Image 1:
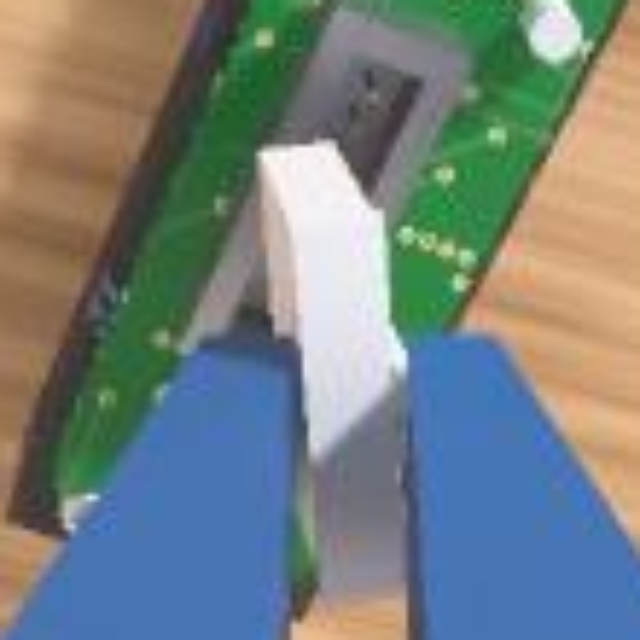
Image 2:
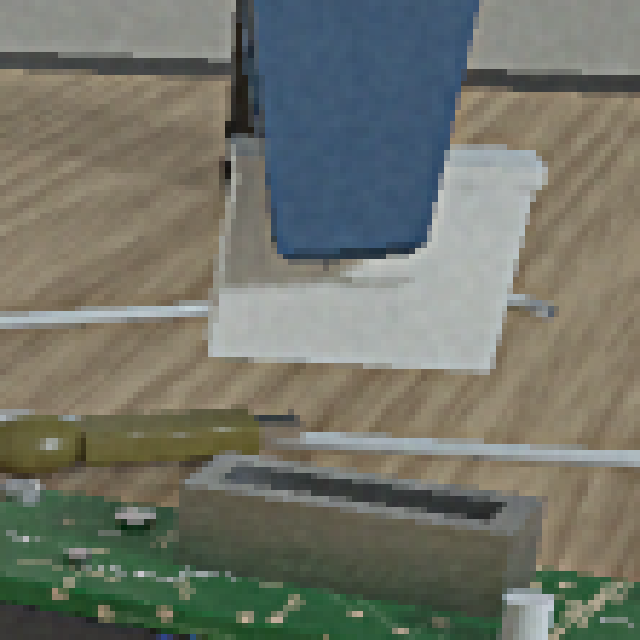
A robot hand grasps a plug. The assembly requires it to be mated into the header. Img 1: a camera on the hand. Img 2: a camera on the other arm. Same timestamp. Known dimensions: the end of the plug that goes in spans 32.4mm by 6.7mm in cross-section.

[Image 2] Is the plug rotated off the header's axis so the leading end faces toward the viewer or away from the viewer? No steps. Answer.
Away
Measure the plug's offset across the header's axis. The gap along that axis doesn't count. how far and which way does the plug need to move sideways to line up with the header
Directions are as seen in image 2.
4 mm right
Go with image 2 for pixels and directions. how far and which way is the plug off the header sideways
4 mm left
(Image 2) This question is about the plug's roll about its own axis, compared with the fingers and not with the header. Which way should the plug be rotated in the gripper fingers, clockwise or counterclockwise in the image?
Clockwise
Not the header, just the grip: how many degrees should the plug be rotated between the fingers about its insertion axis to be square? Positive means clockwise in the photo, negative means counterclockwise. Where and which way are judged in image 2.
4°
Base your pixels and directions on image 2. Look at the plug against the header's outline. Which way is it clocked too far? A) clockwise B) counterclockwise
B
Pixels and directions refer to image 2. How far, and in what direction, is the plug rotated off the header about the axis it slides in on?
28 degrees counterclockwise
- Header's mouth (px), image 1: (321, 211)
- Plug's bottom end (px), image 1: (308, 313)
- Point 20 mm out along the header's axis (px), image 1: (329, 299)
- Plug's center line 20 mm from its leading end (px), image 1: (344, 404)
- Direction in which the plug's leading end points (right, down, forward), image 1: [-0.17, -0.39, 0.90]
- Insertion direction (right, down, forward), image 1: [-0.05, -0.46, 0.89]
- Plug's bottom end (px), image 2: (345, 355)
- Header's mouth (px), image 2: (360, 491)
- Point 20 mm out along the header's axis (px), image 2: (380, 324)
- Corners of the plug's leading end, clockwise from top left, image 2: (204, 337), (479, 351), (490, 373), (209, 359)
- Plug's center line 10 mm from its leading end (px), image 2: (361, 271)
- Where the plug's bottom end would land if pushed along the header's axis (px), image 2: (330, 486)
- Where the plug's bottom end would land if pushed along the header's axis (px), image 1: (303, 242)
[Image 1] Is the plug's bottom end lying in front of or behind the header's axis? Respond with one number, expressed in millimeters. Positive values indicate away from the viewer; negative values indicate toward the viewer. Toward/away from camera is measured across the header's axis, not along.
+3
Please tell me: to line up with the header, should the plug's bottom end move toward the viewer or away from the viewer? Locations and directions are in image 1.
Toward
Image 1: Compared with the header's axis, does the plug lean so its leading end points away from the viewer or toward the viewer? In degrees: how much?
Away, 3°
